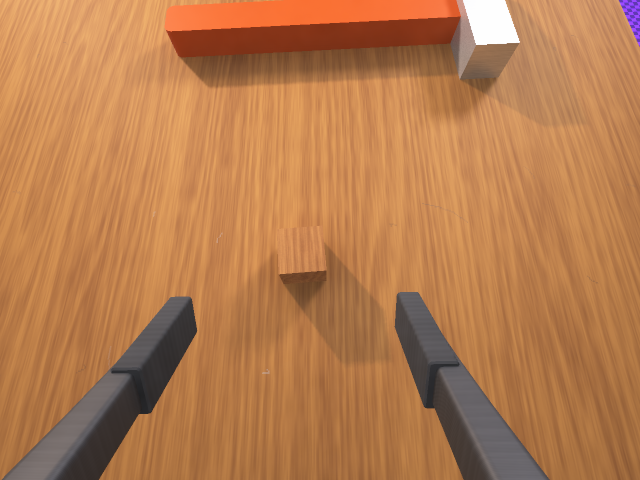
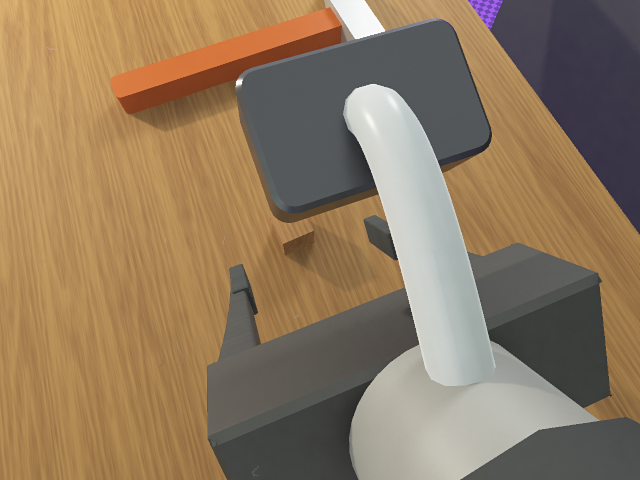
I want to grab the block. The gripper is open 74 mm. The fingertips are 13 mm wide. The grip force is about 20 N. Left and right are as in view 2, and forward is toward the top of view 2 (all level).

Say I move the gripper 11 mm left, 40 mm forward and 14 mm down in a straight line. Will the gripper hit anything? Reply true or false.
false
